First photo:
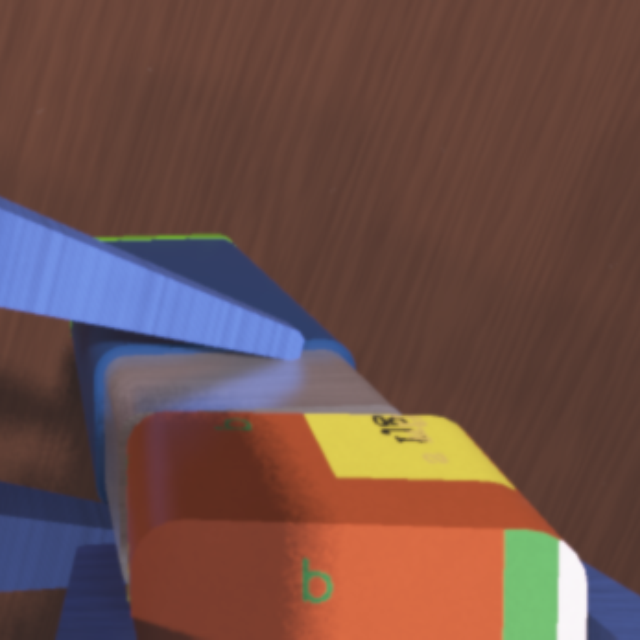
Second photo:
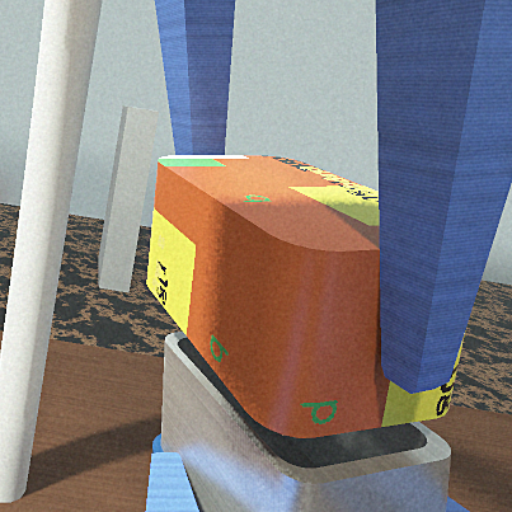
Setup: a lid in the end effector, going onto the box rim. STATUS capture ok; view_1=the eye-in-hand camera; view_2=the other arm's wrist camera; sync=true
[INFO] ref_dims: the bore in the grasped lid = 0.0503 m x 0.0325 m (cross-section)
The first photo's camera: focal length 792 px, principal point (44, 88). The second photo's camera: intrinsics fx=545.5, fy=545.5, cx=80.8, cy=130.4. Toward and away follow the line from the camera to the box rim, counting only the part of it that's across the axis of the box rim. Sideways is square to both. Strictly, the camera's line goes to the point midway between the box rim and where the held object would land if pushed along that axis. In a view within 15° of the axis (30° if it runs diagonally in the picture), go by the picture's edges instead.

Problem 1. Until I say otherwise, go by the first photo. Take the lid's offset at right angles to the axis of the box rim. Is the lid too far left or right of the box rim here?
right

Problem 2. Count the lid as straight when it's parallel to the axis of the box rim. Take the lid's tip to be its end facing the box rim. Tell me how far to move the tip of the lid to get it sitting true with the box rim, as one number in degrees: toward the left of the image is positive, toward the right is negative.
5.7°
